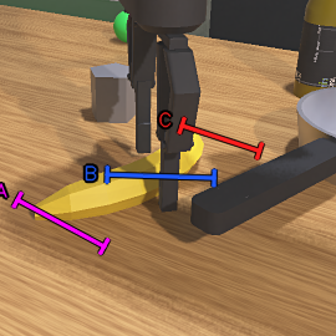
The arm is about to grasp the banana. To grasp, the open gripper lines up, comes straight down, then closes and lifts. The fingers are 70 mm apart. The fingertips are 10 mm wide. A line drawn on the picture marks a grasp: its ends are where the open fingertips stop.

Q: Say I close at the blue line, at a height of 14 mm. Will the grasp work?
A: No
